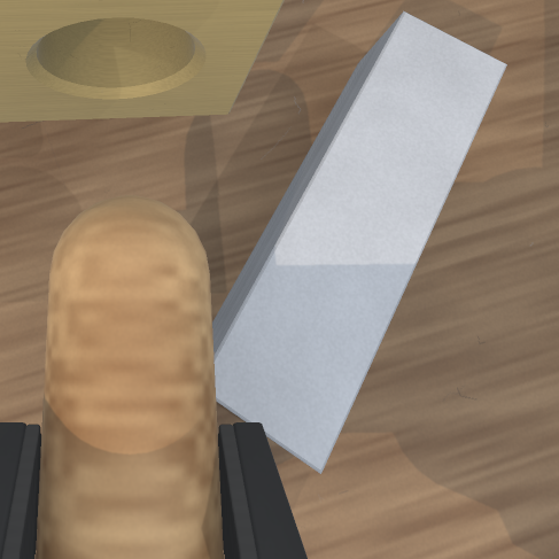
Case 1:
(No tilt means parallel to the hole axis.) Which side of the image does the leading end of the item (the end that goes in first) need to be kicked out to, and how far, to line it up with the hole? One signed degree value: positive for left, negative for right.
2°

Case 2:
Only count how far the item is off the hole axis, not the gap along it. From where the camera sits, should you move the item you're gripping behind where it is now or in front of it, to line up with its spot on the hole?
In front

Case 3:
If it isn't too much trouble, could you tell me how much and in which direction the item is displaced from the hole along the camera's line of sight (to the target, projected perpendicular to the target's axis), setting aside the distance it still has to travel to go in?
10.3 mm away from the camera

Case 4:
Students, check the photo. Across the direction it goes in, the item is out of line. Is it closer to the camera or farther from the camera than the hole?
Farther

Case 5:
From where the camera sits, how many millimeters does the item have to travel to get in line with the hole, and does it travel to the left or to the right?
1.5 mm, to the left

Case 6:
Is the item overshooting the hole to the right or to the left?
right

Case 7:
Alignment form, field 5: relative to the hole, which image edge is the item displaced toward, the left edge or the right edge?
Right edge
